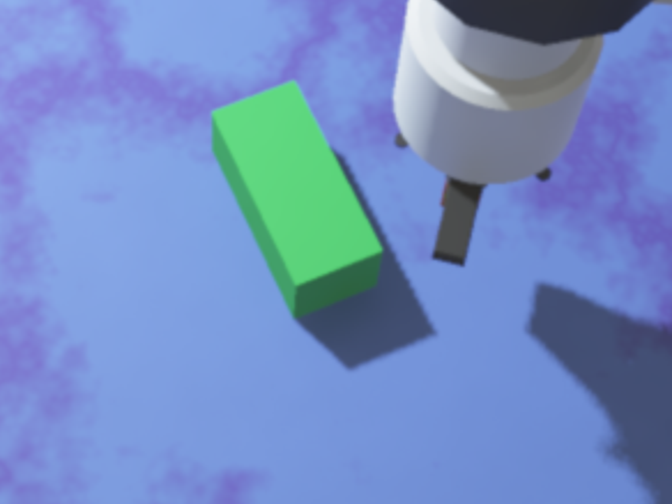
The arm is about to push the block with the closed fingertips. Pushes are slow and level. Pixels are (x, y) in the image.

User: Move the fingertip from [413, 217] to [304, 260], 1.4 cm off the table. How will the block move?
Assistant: It slides, and turns clockwise by about 40° (seen from above).
